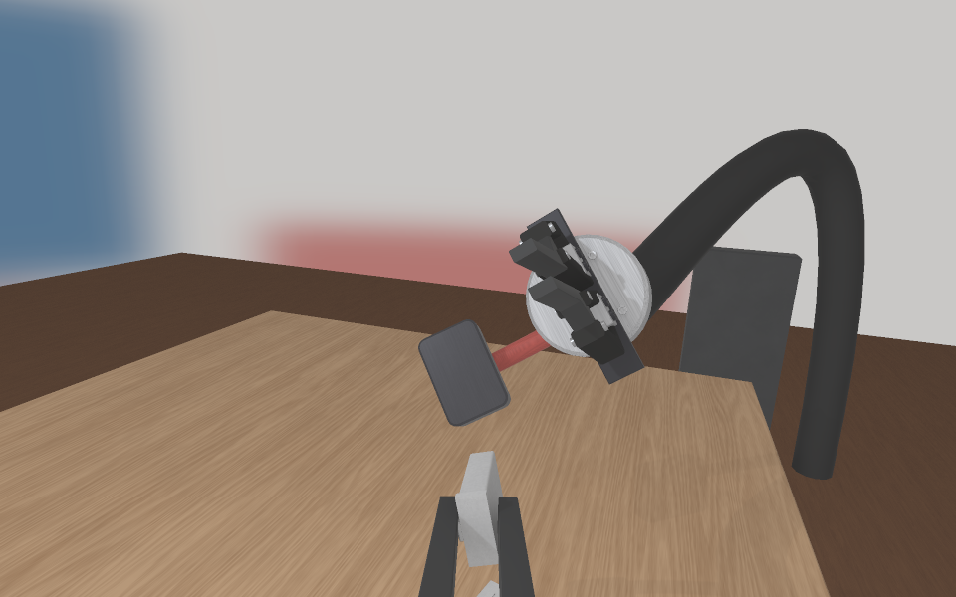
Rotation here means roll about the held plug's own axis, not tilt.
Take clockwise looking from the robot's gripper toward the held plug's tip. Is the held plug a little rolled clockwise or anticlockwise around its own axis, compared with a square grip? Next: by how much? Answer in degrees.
11.8° anticlockwise
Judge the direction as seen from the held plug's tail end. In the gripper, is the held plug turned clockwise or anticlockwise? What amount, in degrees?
11.8° anticlockwise
